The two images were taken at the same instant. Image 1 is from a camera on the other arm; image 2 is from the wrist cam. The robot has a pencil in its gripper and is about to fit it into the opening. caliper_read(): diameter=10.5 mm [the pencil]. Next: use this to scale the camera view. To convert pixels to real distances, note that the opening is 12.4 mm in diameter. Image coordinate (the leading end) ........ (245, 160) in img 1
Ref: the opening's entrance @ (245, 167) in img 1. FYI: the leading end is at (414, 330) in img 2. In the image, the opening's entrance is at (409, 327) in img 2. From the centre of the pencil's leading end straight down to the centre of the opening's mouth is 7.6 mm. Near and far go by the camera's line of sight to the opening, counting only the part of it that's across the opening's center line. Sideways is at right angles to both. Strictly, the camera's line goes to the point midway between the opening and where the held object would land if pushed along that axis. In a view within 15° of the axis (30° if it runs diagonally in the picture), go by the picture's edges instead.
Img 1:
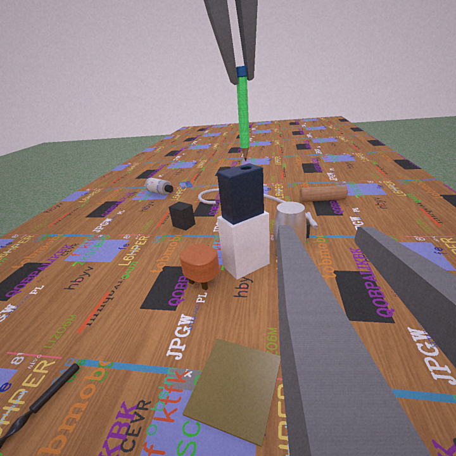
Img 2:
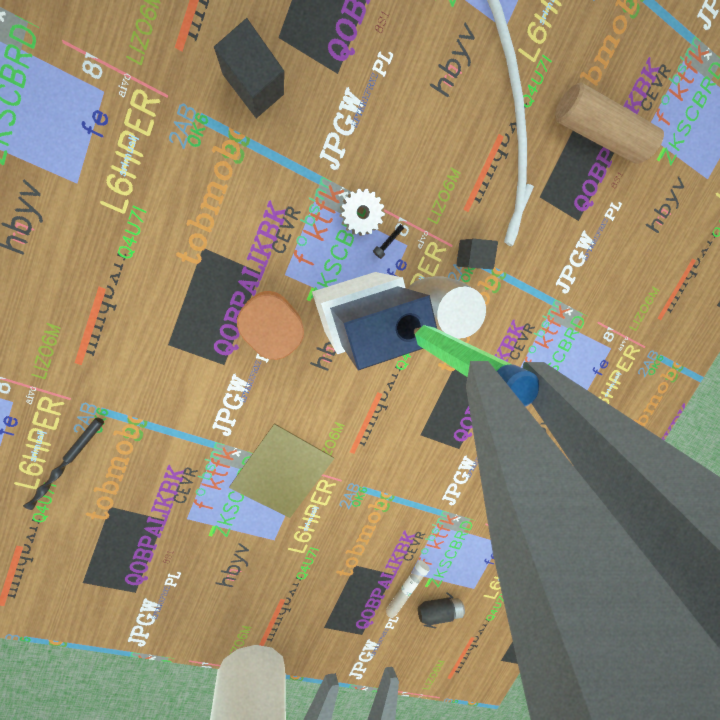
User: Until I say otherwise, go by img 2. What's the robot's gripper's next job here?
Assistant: It's lined up and straight, so push it straight in.
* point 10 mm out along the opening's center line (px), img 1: (245, 158)
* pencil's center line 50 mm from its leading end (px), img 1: (243, 112)
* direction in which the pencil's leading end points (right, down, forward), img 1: [0.08, 0.87, 0.49]
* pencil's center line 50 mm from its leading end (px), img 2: (459, 354)
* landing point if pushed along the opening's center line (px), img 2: (409, 327)
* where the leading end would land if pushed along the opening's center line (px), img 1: (246, 167)
